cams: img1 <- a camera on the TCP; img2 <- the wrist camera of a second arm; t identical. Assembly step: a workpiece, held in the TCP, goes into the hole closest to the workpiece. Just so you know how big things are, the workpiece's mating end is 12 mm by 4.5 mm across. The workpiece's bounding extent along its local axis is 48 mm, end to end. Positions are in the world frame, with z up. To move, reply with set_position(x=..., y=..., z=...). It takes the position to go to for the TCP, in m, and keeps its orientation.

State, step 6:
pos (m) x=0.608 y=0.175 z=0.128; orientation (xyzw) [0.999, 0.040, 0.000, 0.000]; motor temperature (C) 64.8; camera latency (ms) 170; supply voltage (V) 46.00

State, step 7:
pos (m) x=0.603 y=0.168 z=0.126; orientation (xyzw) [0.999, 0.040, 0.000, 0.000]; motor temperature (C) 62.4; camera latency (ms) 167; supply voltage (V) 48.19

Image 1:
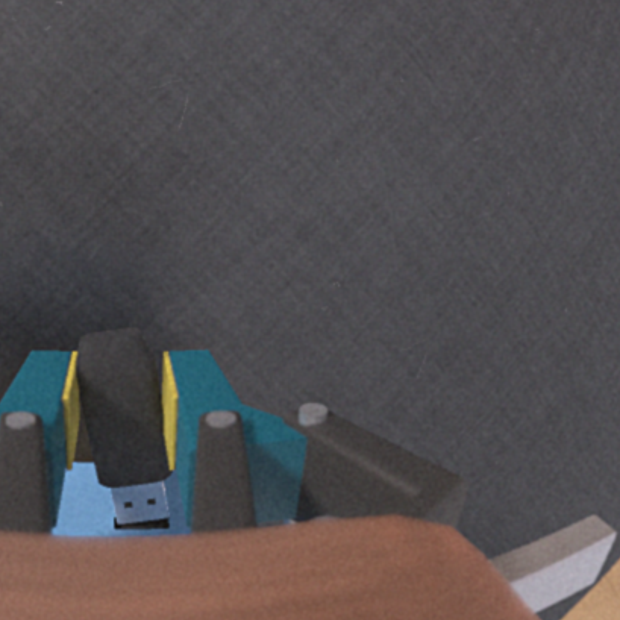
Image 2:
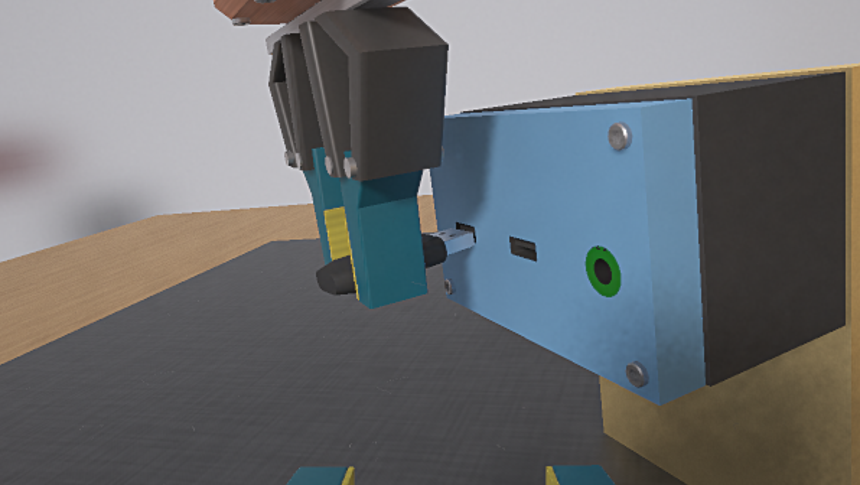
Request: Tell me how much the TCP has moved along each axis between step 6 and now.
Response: x=-0.005 y=-0.007 z=-0.002
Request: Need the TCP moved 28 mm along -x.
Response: set_position(x=0.575, y=0.168, z=0.126)
